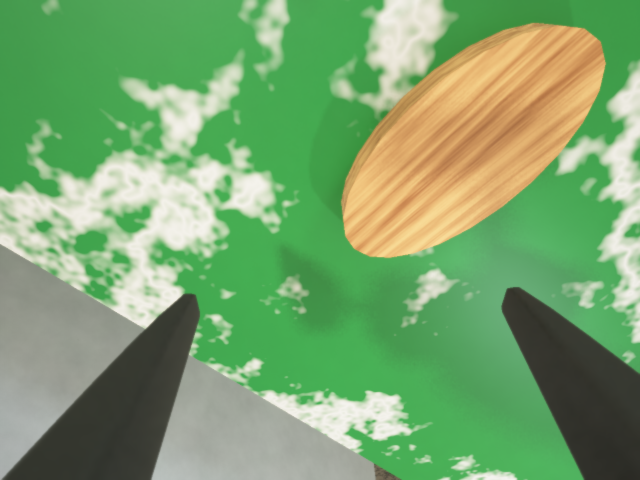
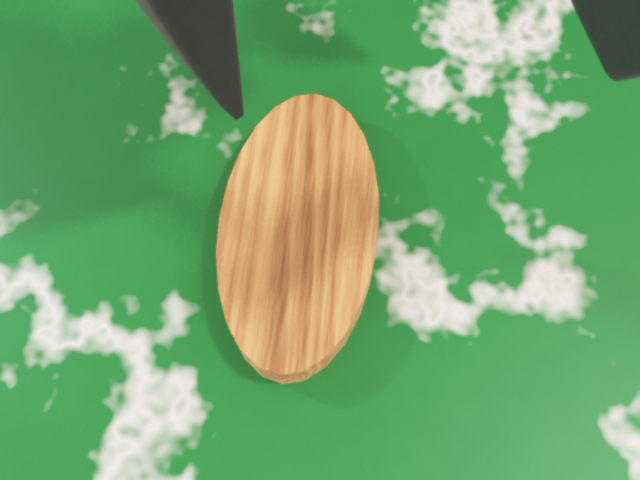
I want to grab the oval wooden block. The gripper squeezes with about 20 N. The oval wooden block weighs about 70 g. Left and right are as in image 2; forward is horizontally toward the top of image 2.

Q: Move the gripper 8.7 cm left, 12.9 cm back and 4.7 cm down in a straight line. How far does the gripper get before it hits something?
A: All the way
